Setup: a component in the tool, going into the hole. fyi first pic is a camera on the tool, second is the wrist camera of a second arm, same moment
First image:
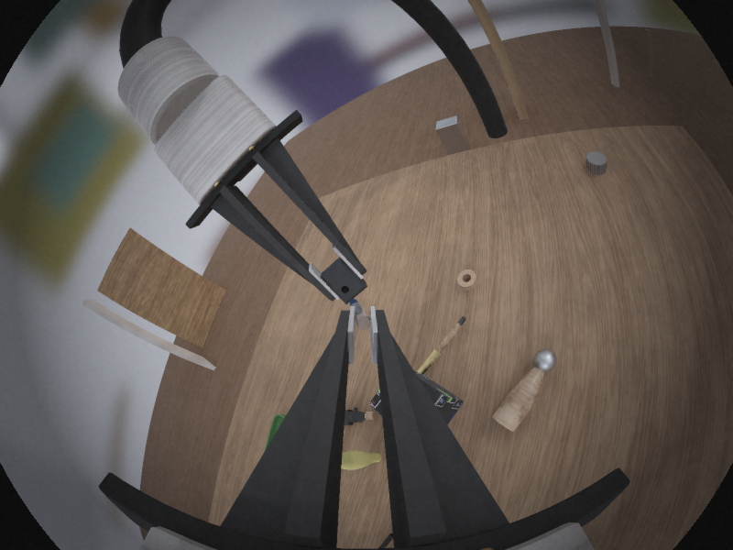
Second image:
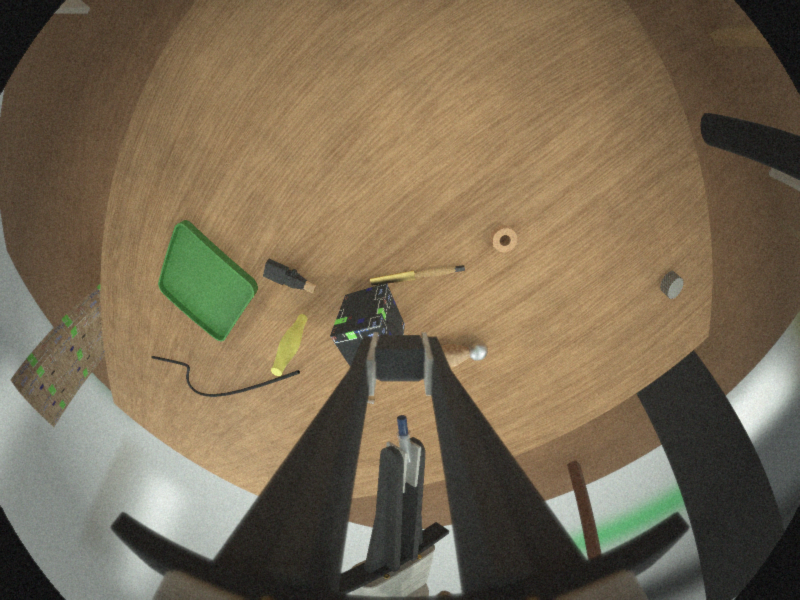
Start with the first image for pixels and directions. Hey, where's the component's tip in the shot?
(353, 302)
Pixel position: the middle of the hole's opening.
(345, 289)
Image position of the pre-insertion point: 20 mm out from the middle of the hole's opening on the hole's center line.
(345, 297)
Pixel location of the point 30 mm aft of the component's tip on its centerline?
(363, 321)
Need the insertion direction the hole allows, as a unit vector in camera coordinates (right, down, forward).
[-0.09, -0.22, 0.97]
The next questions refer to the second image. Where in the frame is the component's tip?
(401, 417)
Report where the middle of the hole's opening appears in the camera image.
(394, 369)
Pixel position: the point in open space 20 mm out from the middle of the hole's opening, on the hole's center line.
(394, 404)
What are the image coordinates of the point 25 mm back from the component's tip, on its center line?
(405, 450)
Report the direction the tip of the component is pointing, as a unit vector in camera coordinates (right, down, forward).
[-0.10, -0.98, -0.17]
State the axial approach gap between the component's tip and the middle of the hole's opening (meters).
0.0302 m
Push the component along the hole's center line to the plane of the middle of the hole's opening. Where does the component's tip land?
(401, 367)
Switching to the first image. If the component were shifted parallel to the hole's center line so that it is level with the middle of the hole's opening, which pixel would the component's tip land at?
(352, 289)
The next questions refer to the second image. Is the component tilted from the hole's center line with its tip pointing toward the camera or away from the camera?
Toward
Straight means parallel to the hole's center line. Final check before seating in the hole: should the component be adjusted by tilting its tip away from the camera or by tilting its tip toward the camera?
It should be adjusted by tilting its tip 5° away from the camera.
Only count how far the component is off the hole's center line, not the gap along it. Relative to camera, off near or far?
Far
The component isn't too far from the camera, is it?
Yes, it is.
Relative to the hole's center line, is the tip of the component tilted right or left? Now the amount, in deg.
Left, 6 degrees
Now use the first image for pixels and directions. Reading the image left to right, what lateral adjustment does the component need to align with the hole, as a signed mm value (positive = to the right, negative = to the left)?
-5.2 mm
